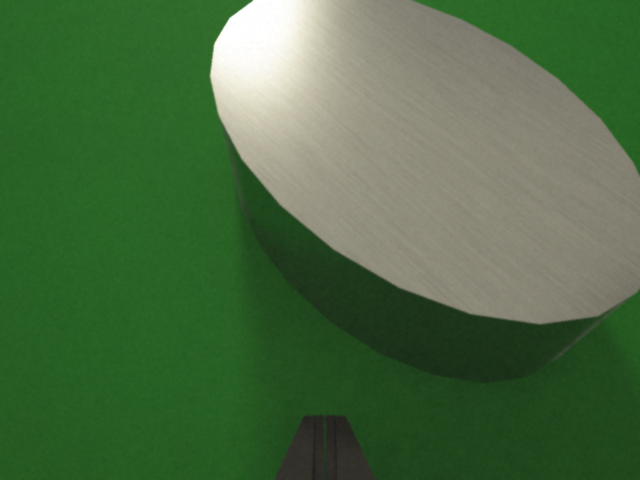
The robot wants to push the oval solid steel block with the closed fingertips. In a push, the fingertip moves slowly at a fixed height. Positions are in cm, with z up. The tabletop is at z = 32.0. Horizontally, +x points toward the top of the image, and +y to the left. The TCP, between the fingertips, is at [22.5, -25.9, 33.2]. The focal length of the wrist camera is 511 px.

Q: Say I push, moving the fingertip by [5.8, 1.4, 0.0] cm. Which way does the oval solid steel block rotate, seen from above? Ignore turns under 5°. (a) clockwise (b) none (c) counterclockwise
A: a
